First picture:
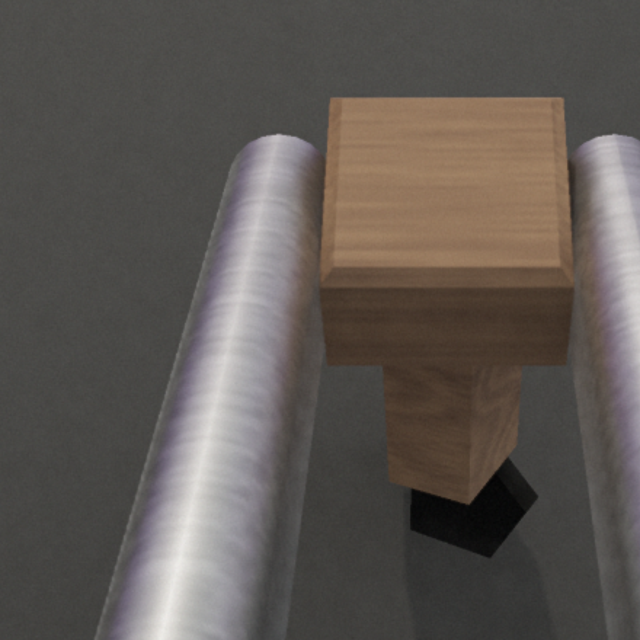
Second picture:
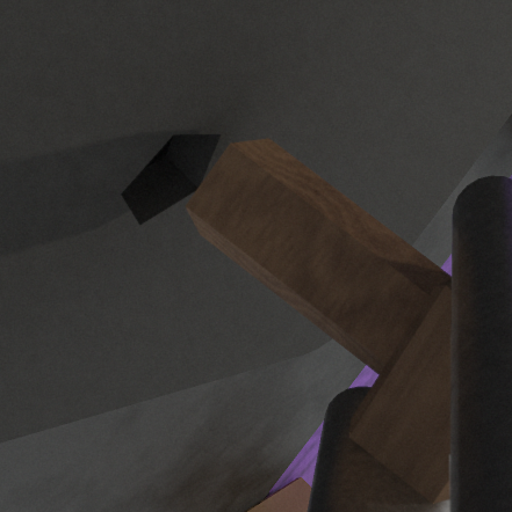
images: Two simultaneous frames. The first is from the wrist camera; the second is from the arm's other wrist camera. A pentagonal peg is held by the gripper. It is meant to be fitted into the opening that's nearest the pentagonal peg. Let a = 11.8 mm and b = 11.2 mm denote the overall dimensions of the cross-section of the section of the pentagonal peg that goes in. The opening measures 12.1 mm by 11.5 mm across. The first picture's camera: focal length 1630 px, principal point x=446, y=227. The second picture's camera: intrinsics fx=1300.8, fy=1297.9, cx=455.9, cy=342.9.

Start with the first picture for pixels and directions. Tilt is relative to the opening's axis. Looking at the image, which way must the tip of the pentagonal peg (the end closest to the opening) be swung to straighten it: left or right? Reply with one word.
left
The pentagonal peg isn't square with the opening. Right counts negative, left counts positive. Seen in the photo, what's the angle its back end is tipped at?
6°
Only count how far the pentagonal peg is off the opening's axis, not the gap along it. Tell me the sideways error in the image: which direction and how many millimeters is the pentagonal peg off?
Left, 2.8 mm
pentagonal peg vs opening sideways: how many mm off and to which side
2.8 mm, left
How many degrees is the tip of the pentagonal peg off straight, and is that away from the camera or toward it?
4°, toward the camera
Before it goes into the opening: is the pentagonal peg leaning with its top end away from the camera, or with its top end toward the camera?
away
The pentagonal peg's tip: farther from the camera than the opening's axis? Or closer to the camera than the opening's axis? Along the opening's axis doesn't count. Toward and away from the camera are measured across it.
Farther
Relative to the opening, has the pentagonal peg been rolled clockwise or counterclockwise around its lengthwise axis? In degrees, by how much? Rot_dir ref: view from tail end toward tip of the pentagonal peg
1° counterclockwise
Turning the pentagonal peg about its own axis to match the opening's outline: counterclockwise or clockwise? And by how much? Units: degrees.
1° clockwise
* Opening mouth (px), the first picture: x=468, y=493
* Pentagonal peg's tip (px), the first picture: x=446, y=445
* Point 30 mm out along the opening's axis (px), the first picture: x=508, y=327
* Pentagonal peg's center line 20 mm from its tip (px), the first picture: x=446, y=314
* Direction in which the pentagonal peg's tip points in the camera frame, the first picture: [0.00, 0.62, 0.79]
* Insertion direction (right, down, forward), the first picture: [-0.09, 0.55, 0.83]
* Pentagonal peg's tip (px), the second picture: x=227, y=183
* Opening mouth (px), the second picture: x=171, y=176
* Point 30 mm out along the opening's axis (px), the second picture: x=383, y=388
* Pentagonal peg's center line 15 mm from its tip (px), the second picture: x=345, y=274
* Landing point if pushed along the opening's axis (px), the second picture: x=200, y=156
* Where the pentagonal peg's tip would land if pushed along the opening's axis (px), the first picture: x=442, y=464
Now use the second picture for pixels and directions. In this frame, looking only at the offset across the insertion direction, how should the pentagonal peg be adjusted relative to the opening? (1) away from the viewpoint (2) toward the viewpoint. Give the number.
2
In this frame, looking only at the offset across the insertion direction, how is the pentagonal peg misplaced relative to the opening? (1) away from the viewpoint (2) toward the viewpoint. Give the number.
1
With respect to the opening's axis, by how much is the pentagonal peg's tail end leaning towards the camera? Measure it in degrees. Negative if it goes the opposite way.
-2
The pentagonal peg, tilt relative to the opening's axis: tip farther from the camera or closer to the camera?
Closer
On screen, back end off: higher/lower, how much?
Higher, 7°
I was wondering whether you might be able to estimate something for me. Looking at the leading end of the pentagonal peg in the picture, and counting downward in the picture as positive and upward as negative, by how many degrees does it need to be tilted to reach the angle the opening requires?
-7°
